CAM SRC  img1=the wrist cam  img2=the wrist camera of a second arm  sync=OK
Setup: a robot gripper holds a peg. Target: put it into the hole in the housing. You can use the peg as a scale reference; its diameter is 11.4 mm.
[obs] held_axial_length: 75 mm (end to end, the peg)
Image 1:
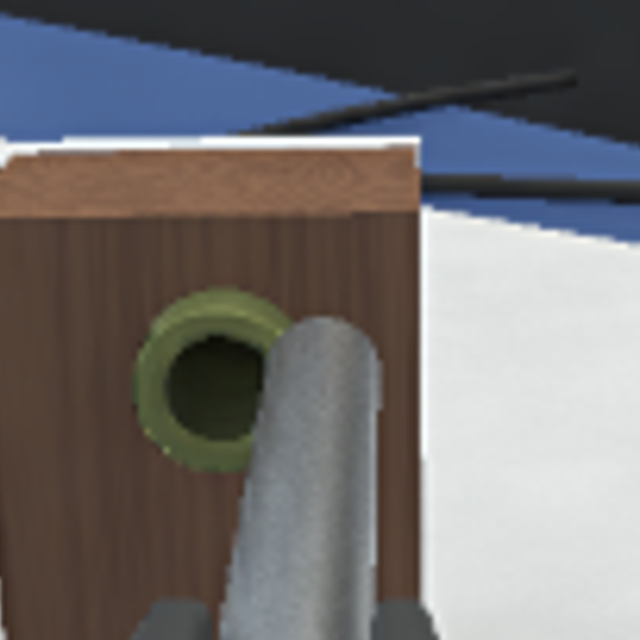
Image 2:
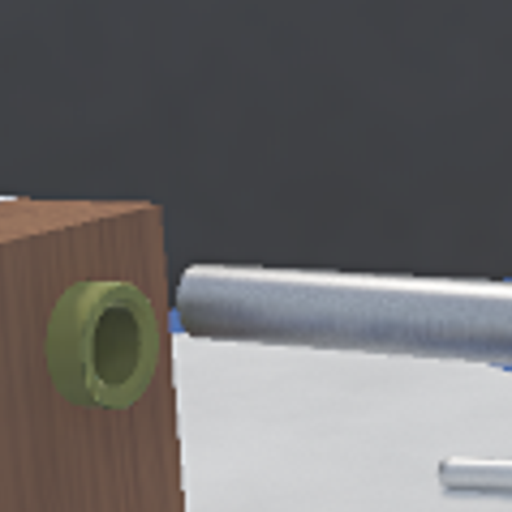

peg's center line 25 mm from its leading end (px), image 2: [342, 311]
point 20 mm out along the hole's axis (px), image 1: [201, 468]
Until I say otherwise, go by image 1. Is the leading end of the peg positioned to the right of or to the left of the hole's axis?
right
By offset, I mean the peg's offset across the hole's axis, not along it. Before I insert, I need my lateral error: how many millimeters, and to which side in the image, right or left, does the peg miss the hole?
10 mm, right
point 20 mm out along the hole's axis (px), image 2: [235, 356]
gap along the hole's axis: 6 mm
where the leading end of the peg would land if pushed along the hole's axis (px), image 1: [325, 348]
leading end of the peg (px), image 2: [198, 301]
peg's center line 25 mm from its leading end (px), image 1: [312, 468]
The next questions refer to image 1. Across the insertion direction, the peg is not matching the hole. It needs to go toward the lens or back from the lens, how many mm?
Back from the lens, 7 mm.
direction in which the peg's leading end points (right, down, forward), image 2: [-0.87, -0.12, 0.47]
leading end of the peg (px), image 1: [322, 369]
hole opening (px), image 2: [122, 346]
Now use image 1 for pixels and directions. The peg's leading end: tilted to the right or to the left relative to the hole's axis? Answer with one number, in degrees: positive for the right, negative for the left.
0
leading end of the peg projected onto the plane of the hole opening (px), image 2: [164, 299]
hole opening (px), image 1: [219, 393]
